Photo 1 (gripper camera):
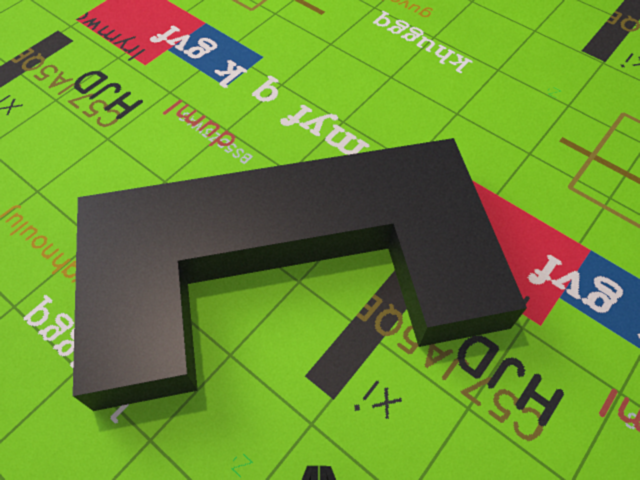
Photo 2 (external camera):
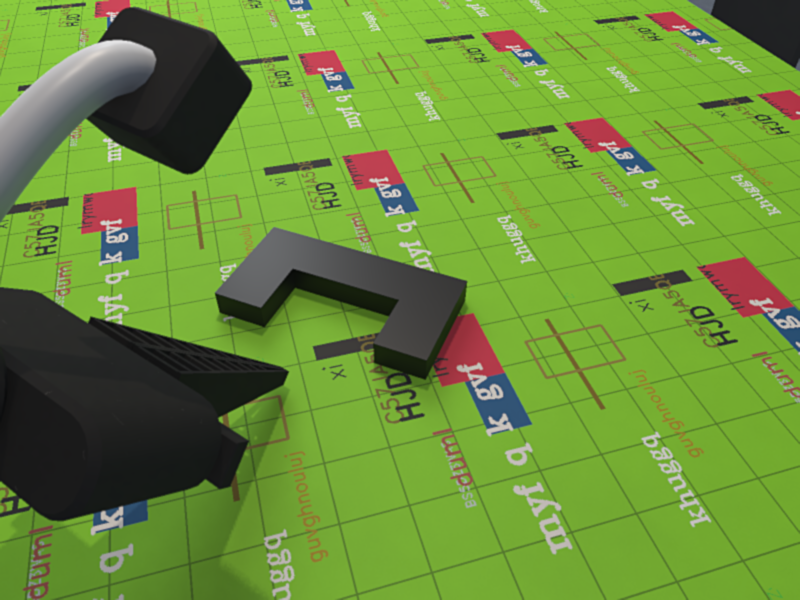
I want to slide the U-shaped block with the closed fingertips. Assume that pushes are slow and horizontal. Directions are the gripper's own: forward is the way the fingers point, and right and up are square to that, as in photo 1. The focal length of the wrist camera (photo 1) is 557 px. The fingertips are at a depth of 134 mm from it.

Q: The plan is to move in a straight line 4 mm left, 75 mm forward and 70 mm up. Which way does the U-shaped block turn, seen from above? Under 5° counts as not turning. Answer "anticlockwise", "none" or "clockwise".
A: anticlockwise
